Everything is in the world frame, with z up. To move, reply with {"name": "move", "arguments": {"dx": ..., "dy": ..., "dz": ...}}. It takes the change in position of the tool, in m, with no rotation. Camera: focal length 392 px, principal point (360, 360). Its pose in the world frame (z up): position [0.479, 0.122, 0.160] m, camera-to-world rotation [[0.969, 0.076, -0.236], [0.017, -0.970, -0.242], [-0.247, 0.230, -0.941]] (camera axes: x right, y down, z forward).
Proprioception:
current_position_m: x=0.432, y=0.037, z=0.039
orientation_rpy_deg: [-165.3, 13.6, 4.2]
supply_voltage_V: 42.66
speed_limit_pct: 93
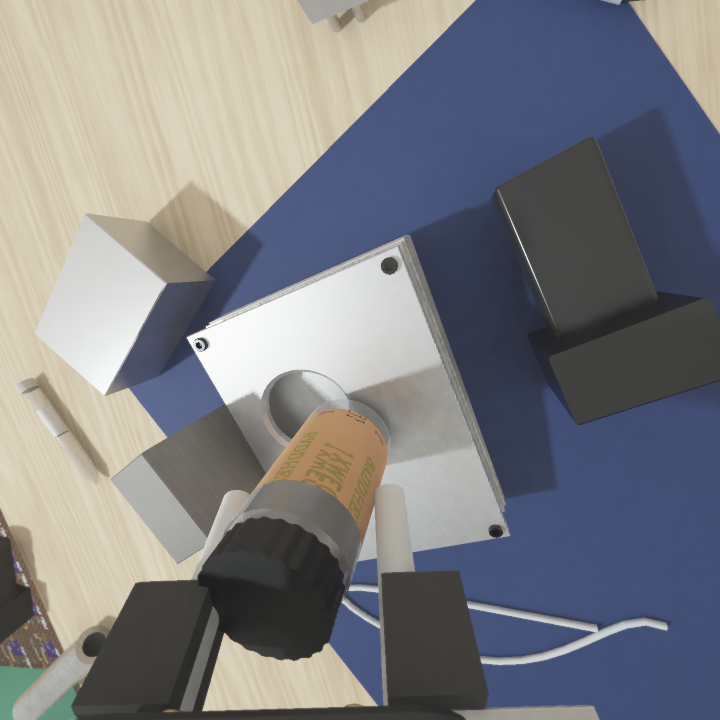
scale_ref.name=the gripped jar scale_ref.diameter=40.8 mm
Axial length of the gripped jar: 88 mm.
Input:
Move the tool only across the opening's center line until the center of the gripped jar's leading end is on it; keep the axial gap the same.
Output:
{"name": "move", "arguments": {"dx": -0.020, "dy": 0.009, "dz": 0.003}}
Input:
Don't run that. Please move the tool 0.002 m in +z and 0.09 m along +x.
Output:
{"name": "move", "arguments": {"dx": 0.090, "dy": 0.000, "dz": 0.002}}
